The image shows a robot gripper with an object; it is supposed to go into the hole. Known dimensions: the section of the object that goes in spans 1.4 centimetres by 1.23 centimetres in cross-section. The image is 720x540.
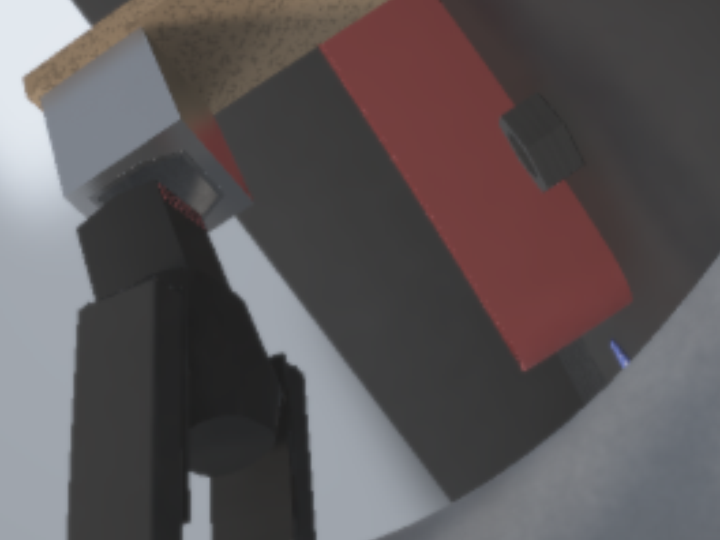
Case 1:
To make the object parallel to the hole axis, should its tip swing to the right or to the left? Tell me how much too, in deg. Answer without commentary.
0 degrees
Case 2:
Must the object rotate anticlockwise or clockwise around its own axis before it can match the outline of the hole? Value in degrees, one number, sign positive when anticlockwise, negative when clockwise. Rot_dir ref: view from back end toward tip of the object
-7
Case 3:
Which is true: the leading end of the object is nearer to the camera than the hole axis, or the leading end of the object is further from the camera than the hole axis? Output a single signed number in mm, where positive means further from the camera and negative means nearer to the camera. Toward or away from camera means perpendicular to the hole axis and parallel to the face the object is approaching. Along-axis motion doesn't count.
-4
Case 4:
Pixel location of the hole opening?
[162, 200]
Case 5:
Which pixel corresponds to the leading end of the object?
[143, 223]
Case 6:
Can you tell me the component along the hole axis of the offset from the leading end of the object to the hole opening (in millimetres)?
6 mm
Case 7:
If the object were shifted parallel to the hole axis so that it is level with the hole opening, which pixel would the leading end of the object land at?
[132, 191]
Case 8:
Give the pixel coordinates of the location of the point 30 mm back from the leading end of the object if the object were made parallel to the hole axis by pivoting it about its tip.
[204, 402]
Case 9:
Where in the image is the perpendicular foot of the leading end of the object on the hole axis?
[174, 231]
